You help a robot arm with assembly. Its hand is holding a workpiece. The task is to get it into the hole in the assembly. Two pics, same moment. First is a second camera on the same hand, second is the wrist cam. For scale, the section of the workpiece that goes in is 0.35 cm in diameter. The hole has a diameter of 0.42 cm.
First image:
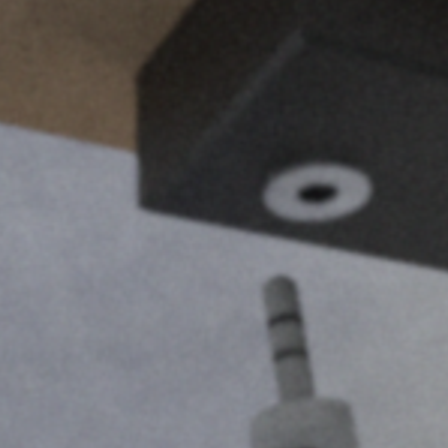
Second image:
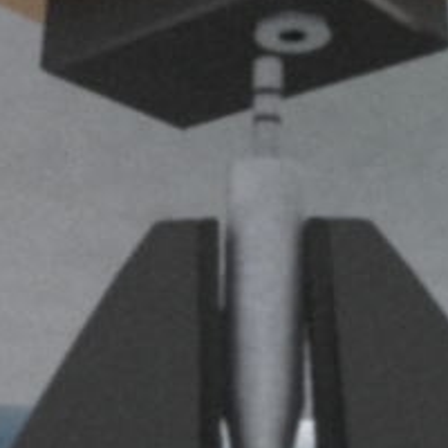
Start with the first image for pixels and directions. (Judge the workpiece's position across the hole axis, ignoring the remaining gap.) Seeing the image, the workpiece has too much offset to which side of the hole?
The left
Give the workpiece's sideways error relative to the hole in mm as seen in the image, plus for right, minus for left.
-5 mm
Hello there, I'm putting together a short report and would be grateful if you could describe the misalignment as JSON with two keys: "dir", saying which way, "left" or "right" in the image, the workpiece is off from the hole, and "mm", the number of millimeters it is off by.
{"dir": "left", "mm": 5}
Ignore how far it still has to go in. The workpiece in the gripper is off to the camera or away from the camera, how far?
Away from the camera, 5 mm.
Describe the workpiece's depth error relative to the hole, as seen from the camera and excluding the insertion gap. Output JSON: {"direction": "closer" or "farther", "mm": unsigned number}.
{"direction": "farther", "mm": 5}
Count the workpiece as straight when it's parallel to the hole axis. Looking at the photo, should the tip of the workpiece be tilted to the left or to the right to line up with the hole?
To the right.
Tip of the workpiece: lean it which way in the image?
Right
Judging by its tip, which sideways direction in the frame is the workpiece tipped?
Left
